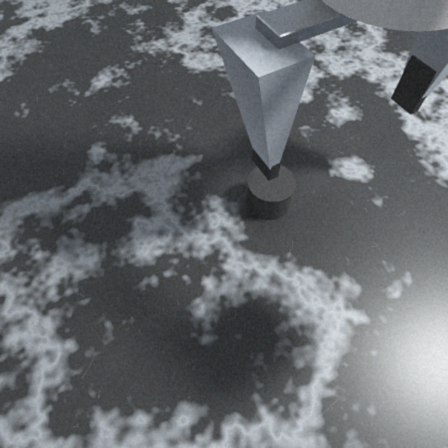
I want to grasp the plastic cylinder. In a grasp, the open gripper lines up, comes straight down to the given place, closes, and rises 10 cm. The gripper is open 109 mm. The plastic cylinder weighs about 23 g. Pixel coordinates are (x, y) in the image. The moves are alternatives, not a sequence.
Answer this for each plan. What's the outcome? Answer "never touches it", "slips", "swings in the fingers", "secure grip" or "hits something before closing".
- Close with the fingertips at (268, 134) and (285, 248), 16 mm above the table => secure grip
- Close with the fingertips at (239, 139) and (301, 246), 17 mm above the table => secure grip
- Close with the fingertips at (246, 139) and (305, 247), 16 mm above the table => secure grip
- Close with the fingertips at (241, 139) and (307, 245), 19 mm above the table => secure grip
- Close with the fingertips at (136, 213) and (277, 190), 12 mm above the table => hits something before closing
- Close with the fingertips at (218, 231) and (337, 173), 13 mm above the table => secure grip
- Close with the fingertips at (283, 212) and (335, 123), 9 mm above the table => hits something before closing
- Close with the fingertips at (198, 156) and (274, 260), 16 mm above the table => never touches it
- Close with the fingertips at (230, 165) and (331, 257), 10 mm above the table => secure grip
